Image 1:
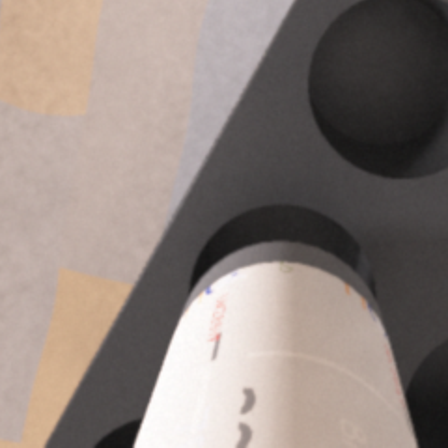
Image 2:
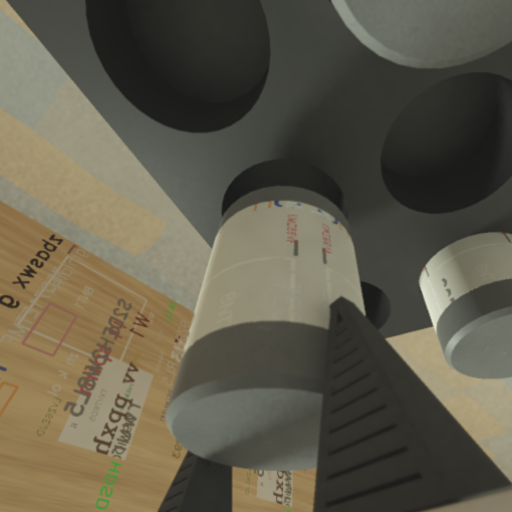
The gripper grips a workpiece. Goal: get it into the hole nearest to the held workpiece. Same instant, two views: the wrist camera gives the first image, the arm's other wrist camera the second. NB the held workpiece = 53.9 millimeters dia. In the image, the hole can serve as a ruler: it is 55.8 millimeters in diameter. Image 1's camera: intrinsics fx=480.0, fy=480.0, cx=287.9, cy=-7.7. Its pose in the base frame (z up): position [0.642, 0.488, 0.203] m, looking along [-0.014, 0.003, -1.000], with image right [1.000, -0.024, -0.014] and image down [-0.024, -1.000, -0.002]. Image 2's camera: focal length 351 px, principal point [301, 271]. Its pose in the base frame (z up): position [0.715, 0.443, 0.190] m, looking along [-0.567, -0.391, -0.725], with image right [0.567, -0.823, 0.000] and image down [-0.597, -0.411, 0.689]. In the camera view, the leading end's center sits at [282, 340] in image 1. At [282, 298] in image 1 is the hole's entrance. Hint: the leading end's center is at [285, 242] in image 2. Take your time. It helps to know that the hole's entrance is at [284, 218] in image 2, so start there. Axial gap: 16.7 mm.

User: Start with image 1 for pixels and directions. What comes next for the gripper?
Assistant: It's lined up and straight, so slide it straight in.
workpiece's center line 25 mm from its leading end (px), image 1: [278, 426]
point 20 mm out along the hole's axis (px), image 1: [279, 347]
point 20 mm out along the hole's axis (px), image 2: [283, 247]
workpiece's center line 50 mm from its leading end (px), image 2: [279, 344]
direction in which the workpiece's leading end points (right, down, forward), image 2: [0.00, -0.69, 0.72]
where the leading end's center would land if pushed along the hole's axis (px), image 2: [286, 218]
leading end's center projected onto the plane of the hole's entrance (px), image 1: [283, 299]
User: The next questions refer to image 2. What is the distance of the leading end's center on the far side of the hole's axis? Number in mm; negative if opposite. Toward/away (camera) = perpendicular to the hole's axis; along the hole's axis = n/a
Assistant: 0
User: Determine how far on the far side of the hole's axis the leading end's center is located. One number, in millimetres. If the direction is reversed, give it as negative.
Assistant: 0
